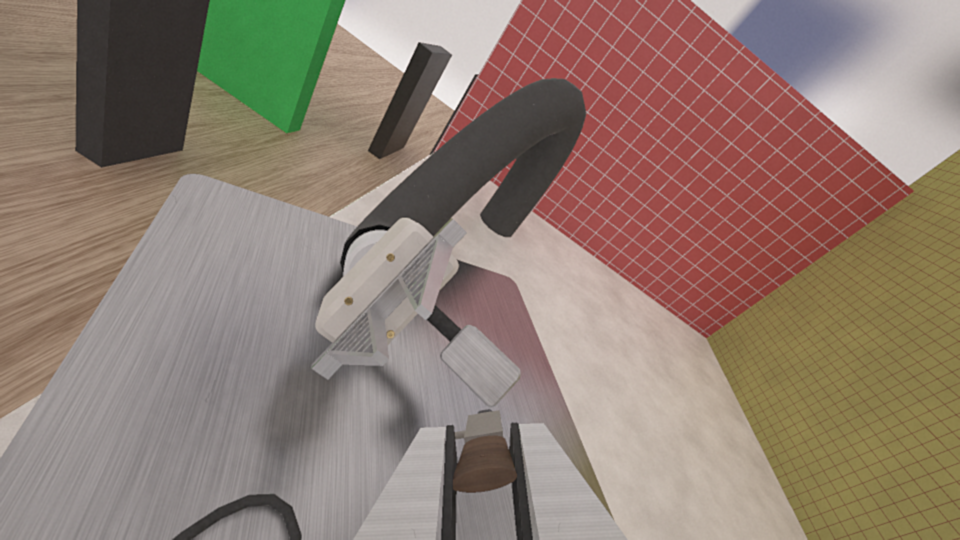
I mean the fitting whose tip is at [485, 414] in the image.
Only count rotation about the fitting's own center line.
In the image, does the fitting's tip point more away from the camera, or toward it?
away

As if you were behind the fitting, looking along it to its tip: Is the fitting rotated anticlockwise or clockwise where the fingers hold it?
anticlockwise
